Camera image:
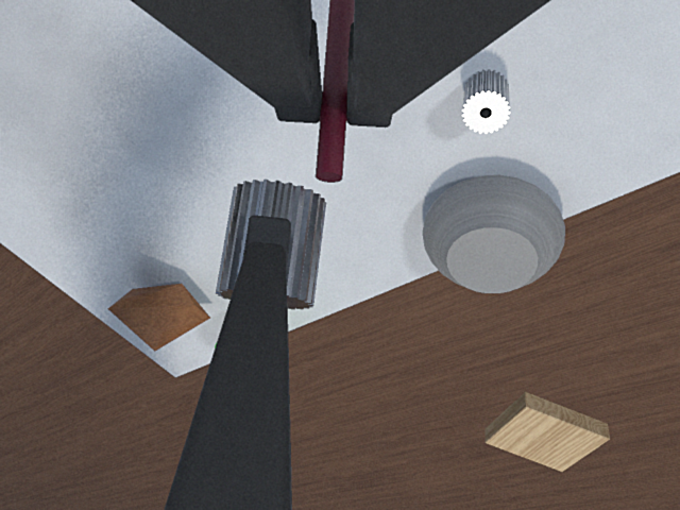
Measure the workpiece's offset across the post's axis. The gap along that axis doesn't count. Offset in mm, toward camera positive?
-13 mm
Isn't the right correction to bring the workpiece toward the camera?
Yes
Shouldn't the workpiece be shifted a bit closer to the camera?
Yes
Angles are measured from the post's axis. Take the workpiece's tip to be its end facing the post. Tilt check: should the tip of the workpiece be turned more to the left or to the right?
left
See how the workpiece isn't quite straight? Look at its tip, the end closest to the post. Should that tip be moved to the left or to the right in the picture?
Left
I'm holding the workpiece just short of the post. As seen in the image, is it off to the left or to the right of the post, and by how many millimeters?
To the left, 10 mm
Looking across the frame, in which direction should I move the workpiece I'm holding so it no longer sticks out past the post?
To the right.
